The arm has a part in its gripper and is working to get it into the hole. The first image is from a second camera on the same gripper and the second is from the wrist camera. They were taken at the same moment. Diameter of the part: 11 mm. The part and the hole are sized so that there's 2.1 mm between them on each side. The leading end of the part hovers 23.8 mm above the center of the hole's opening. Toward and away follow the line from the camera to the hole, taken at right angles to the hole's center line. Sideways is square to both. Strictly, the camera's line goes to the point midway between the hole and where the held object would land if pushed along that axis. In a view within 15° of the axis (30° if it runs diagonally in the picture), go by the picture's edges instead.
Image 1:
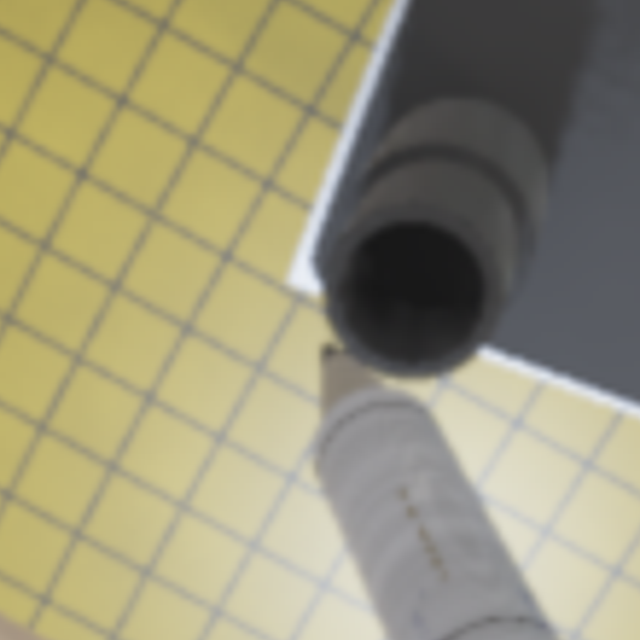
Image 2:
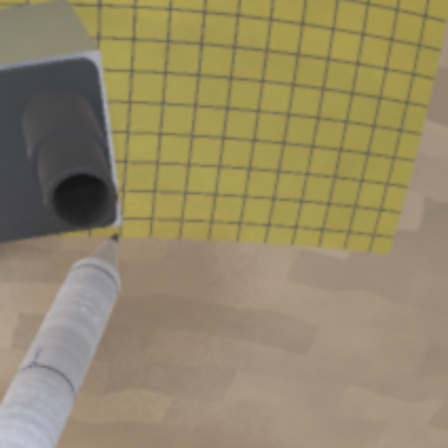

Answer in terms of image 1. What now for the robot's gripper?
Tilt the part's back end 17.6° left and 10.2° up in the image, pivoting on its leading end. Move the part 5.4 mm right. Then guide it straight in.
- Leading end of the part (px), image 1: (327, 347)
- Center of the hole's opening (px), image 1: (412, 293)
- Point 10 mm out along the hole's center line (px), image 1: (402, 316)
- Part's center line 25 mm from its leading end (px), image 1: (385, 467)
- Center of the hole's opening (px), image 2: (81, 200)
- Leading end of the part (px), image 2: (116, 235)
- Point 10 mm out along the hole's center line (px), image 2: (86, 217)
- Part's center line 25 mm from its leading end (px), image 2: (90, 289)
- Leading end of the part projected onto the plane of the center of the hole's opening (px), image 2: (101, 192)
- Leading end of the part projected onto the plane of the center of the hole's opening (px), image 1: (358, 288)
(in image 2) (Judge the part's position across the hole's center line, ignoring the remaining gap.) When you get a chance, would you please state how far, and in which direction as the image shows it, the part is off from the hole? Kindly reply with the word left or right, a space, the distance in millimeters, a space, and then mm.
right 5.4 mm
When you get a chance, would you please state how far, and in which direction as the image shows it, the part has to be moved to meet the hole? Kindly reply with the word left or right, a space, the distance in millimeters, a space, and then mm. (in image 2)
left 5.4 mm
